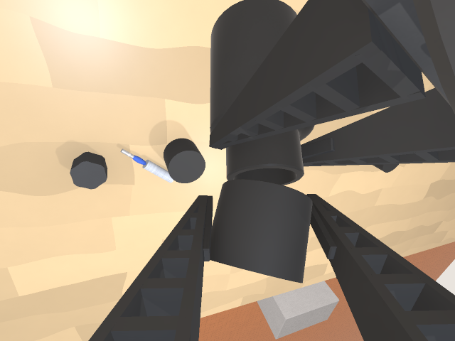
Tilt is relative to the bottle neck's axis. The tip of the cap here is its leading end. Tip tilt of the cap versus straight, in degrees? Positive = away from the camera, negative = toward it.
+3°
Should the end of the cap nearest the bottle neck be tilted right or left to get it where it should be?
left
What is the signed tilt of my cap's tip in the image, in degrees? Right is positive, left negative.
14°
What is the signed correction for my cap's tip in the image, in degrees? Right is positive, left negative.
-14°
